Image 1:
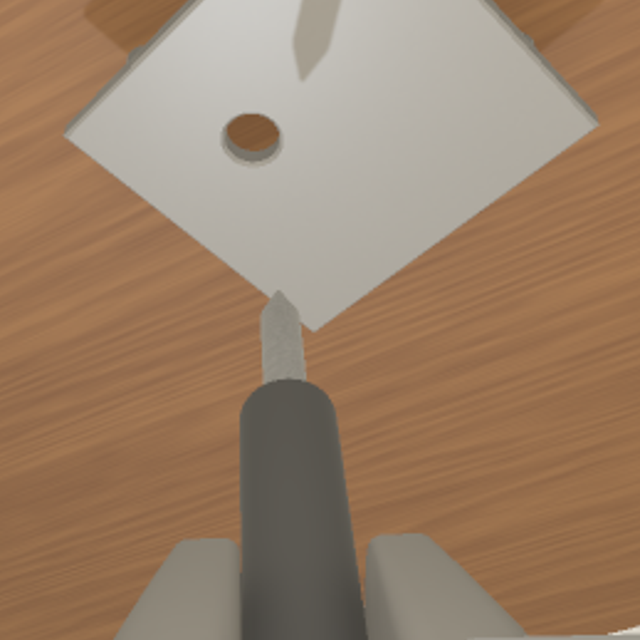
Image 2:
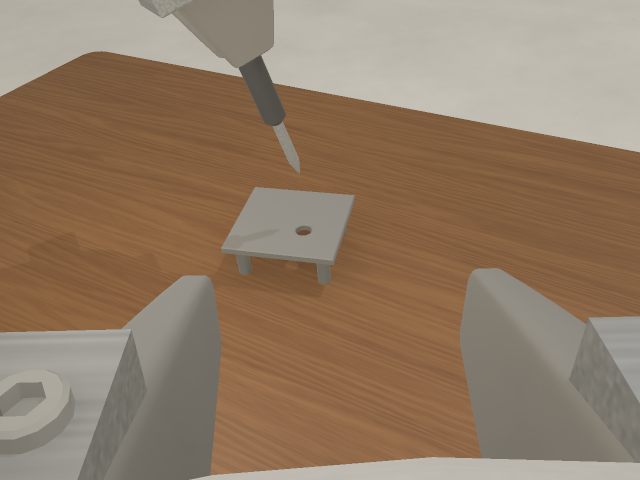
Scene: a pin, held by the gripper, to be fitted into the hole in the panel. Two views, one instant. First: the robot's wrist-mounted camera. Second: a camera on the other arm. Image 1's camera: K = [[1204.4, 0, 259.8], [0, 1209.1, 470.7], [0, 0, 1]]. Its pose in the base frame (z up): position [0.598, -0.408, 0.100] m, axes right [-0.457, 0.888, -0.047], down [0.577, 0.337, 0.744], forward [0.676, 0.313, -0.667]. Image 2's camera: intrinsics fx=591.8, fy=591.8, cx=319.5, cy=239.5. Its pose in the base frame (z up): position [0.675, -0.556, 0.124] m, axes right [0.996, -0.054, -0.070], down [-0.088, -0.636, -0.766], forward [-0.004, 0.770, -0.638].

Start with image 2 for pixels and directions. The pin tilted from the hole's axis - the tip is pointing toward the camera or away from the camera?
Away
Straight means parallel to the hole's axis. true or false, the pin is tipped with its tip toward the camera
false
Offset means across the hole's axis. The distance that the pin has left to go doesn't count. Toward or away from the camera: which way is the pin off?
Away from the camera
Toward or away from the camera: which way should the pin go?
Toward the camera
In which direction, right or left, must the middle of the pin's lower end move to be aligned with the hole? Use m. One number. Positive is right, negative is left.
-0.001
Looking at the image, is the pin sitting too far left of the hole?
No
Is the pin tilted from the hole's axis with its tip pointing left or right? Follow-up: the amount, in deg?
Right, 15°
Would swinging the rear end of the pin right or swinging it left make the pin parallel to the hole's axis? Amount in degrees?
Right, 15°
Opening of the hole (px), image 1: (252, 140)
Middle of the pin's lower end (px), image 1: (278, 292)
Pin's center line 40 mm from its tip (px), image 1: (296, 532)
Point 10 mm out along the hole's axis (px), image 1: (247, 193)
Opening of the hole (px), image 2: (303, 229)
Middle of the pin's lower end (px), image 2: (299, 173)
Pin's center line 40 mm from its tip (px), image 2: (257, 77)
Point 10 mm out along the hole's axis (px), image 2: (301, 208)
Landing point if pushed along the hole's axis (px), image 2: (304, 222)
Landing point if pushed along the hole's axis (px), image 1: (285, 162)
